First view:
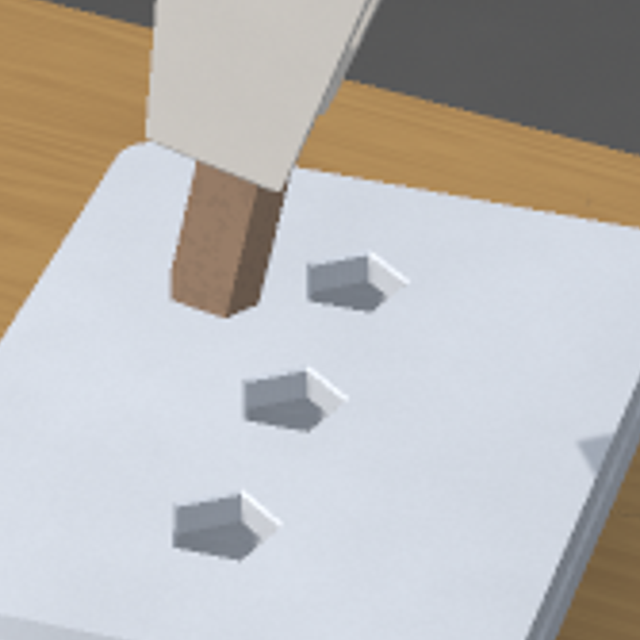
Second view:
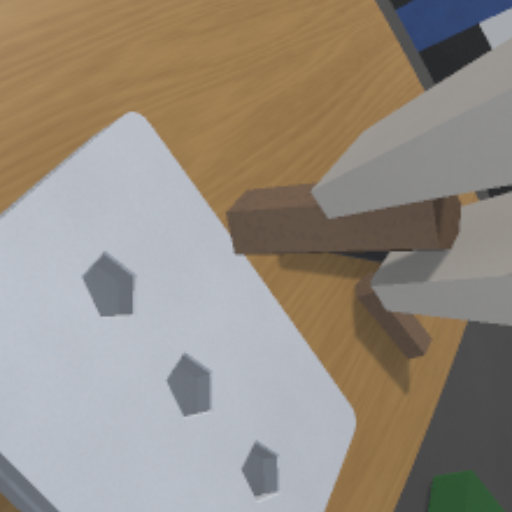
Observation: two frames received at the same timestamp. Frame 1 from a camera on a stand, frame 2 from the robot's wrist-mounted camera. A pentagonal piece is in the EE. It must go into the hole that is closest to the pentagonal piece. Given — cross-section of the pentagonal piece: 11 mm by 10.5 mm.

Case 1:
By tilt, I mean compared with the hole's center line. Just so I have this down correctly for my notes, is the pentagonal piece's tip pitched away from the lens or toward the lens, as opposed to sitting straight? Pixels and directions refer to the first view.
Toward
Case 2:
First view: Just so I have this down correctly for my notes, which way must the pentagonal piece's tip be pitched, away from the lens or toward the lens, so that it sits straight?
Away
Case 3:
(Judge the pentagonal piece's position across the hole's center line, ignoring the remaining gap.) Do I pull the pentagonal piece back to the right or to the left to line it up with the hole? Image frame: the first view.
right
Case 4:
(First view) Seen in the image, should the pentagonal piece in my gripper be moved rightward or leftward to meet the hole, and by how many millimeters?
Rightward, 1.1 mm
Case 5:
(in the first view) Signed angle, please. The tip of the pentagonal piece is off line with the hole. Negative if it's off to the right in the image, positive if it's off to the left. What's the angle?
13°
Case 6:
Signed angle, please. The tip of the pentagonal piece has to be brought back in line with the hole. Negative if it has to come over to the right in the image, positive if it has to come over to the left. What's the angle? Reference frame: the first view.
-13°
